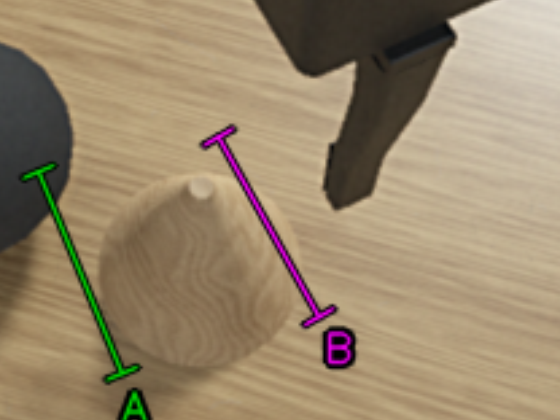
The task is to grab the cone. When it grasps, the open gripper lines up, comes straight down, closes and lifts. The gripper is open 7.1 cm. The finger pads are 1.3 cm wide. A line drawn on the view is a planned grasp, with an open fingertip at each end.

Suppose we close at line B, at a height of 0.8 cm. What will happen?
It slips out of the fingers as they lift.
